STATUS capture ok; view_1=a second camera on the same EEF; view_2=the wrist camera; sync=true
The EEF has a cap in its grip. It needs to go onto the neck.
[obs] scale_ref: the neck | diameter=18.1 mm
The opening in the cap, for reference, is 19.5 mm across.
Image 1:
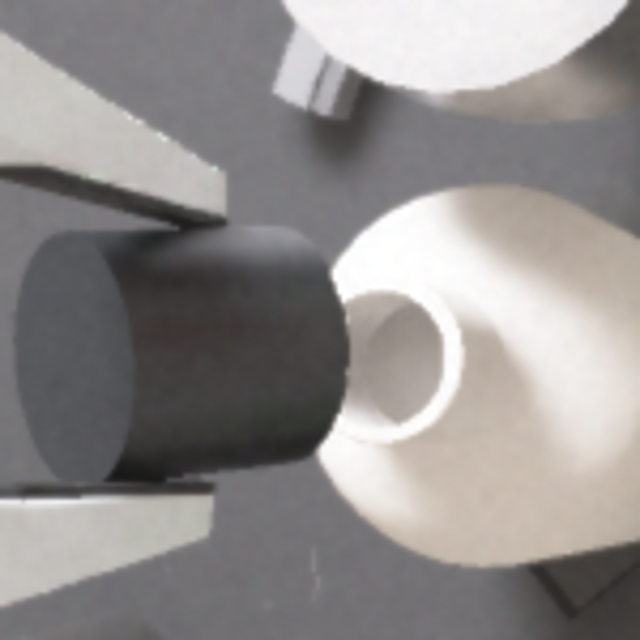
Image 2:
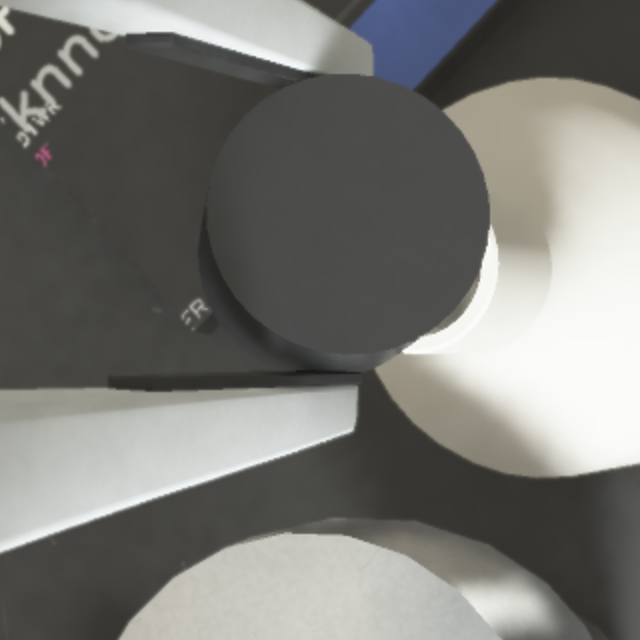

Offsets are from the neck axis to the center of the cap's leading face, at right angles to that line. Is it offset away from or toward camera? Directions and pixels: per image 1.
Away
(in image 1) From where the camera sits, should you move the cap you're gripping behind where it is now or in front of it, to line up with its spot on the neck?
In front
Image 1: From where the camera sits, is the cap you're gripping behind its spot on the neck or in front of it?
Behind
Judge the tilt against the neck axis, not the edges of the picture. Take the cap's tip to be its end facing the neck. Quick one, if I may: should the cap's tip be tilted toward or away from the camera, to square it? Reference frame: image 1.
Away
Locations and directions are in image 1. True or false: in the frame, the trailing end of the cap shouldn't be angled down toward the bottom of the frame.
True
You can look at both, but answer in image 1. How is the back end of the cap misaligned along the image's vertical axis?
Tilted down
